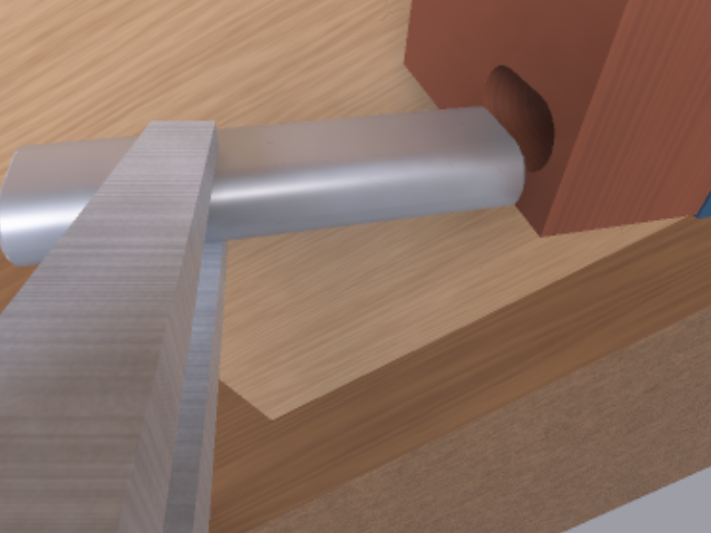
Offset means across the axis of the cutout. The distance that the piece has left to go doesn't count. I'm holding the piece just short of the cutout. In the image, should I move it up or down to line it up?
up
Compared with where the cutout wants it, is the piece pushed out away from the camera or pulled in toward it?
Pushed out
